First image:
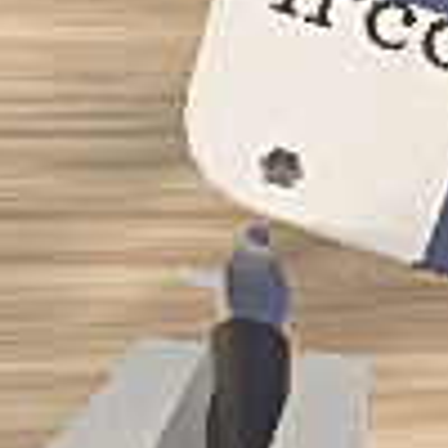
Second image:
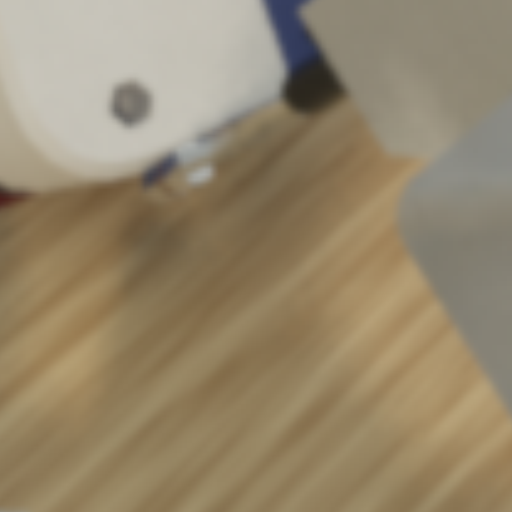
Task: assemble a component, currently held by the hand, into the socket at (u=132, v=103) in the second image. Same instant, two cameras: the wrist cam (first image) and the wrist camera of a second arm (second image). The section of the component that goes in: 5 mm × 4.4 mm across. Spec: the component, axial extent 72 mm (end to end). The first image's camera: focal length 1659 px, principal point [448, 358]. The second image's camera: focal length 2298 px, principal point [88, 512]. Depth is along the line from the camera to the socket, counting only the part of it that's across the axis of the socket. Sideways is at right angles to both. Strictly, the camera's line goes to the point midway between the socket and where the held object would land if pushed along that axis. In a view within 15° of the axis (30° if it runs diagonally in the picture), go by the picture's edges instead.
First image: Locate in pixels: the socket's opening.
[281, 168]

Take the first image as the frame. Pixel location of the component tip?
[254, 236]

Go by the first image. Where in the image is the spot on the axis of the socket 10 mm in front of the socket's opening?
[267, 202]

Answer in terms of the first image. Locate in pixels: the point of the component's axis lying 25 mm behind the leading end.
[251, 305]

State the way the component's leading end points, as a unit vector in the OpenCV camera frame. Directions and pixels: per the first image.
[-0.10, -0.38, 0.92]

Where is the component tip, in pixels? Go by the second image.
[157, 185]

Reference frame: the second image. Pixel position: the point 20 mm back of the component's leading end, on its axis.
[238, 134]

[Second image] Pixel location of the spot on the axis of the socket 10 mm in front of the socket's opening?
[167, 95]

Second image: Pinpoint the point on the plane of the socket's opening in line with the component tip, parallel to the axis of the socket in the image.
[155, 186]

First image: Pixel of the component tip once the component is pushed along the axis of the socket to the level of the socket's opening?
[254, 234]

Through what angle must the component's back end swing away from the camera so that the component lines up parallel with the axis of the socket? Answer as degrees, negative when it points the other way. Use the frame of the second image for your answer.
-5

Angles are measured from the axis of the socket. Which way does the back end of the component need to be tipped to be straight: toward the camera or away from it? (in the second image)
The back end needs to be tipped toward the camera.

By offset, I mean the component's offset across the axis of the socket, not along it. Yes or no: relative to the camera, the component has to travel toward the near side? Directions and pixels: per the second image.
Yes

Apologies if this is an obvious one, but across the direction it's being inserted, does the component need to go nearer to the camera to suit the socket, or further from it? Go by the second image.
nearer

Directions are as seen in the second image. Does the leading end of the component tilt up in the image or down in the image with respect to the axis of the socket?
down

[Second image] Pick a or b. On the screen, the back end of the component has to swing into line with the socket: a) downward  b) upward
a
